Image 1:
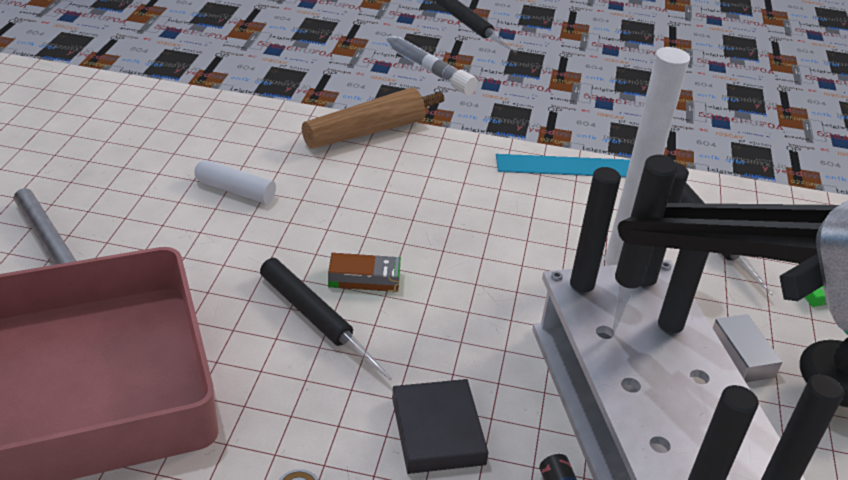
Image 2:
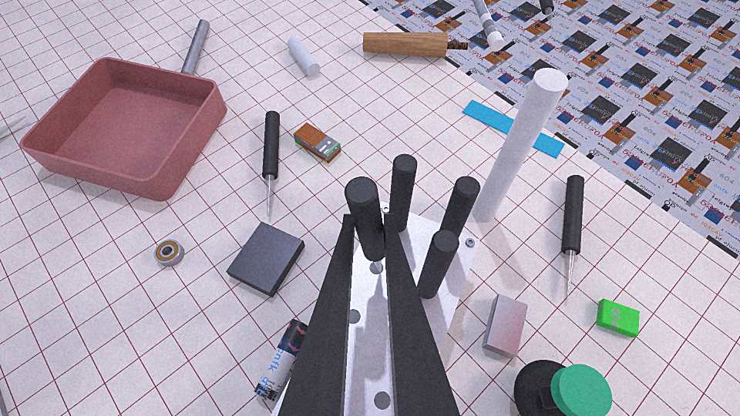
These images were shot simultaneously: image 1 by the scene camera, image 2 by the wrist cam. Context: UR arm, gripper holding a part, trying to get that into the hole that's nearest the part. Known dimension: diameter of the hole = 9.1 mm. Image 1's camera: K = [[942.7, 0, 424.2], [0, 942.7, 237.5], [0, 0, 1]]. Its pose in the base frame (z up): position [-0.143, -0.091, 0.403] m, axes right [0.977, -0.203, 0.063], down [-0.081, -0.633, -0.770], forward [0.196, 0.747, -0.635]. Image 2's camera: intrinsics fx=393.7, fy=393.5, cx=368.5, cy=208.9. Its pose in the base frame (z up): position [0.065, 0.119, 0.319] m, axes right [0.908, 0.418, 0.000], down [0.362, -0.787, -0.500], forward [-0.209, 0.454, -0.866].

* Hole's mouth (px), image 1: [605, 332]
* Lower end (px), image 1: [613, 330]
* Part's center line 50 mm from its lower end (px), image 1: [633, 261]
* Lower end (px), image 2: [379, 271]
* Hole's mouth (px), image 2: [376, 267]
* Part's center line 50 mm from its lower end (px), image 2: [373, 243]
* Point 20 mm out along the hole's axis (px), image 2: [376, 255]
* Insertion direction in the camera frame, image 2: [0.00, 0.50, 0.87]
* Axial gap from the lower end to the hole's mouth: 2.7 mm
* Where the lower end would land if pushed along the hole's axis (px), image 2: [379, 272]
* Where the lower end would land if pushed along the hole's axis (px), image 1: [612, 334]

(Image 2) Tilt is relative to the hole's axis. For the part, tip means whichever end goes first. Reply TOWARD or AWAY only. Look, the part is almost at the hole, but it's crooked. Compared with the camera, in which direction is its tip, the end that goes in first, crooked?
AWAY

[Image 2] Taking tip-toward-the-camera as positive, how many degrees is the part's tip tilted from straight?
-5 degrees

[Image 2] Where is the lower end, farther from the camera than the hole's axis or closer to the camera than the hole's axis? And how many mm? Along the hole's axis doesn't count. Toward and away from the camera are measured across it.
Closer, 3.1 mm

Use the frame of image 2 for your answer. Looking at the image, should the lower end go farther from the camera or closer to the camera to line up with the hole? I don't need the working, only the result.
Farther
